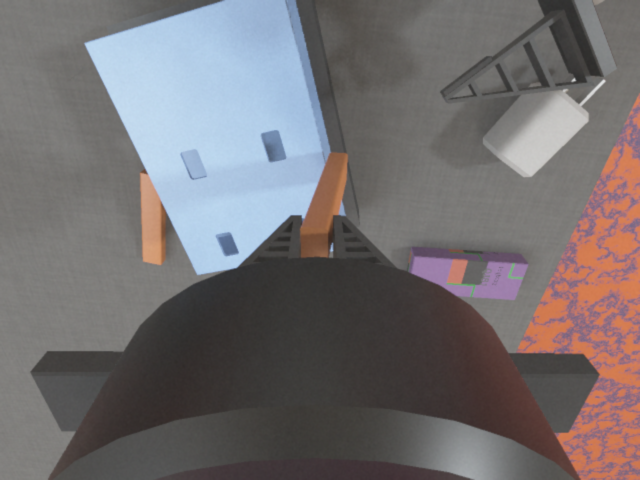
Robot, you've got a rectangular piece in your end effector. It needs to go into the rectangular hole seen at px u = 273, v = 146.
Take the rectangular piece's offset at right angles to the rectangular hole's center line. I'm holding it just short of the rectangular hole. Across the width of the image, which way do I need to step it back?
To the left.

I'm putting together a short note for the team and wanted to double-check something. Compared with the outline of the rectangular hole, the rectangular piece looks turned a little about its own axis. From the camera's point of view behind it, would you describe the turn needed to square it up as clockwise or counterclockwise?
Counterclockwise

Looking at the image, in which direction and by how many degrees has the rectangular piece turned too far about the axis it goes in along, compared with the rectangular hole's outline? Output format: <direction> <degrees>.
clockwise 14

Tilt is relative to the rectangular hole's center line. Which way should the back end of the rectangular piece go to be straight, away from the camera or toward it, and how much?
Toward the camera, 2 degrees.

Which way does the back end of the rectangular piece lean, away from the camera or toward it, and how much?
Away from the camera, 2 degrees.

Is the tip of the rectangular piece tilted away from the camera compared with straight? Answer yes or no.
no

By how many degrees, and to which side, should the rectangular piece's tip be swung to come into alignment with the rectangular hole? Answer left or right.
5 degrees, left

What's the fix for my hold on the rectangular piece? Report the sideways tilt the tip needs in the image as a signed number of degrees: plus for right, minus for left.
-5°
